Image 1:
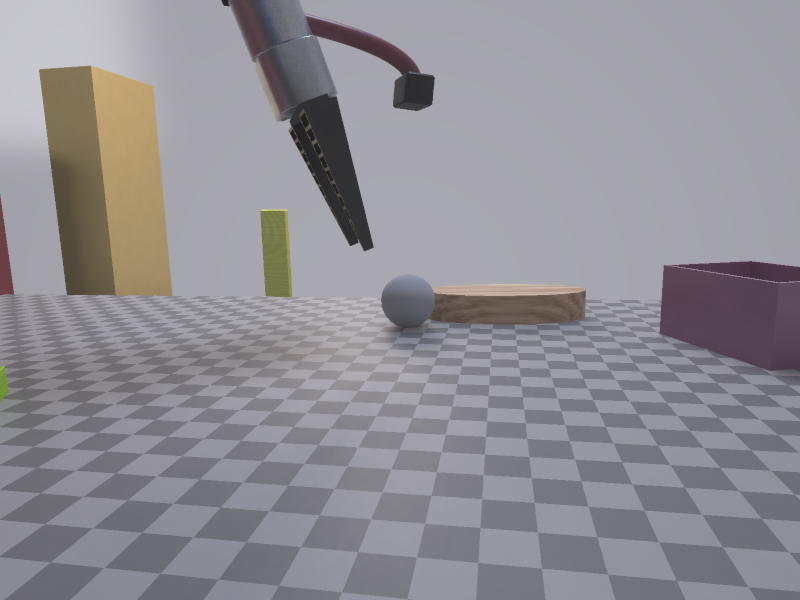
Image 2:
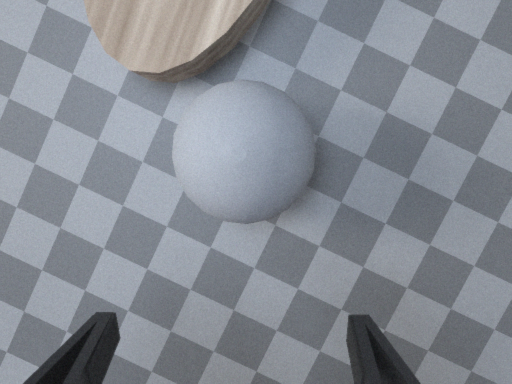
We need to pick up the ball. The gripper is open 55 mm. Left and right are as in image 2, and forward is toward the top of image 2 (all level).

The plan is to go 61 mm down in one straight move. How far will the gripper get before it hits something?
All the way
